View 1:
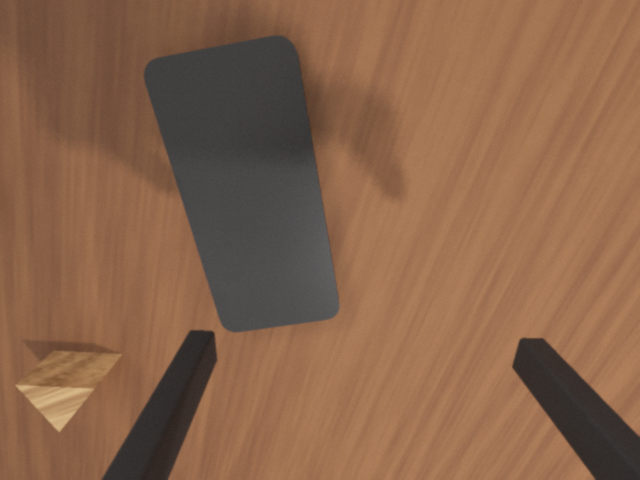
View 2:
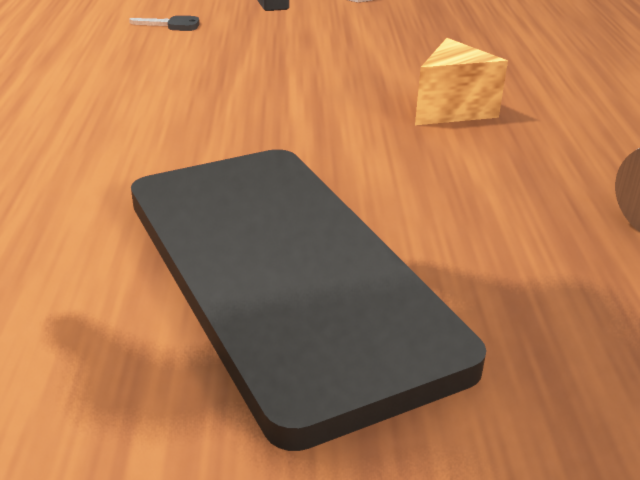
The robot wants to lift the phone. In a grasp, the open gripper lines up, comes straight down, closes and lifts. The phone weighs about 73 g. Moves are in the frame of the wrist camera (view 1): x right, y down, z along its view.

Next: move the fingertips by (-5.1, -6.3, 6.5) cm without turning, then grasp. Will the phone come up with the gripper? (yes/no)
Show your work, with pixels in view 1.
Open fingertips: (156, 185) and (346, 190)
Their height above the table: 0.5 cm
Way in: clear.
The fingers overlap it by 0.4 cm from their tips.
Width at the pads: 7.3 cm
Once gripped, the pads press on it about 10° from head-on.
Weight: about 73 g
Center of mass: (254, 204), 0.9 cm horizontally from the middle of where it's gripped
The pads can hold that.
Answer: yes
